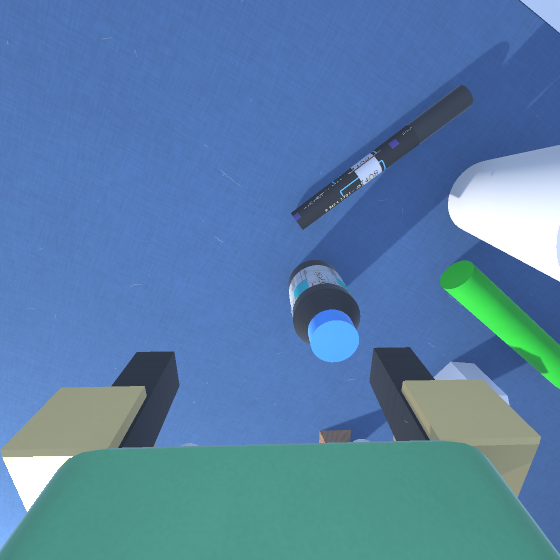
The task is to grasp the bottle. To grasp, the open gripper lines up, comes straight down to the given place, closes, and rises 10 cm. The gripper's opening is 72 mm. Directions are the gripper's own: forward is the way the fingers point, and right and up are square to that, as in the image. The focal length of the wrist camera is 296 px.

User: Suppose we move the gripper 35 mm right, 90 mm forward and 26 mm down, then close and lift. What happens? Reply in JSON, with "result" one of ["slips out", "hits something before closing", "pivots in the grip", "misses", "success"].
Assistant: {"result": "success"}

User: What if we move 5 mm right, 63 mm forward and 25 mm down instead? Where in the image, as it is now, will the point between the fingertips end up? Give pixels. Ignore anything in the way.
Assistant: (282, 334)

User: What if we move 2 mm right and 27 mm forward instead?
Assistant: (277, 328)

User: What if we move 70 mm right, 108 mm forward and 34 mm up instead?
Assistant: (376, 223)

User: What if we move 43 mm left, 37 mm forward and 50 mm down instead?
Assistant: (197, 402)
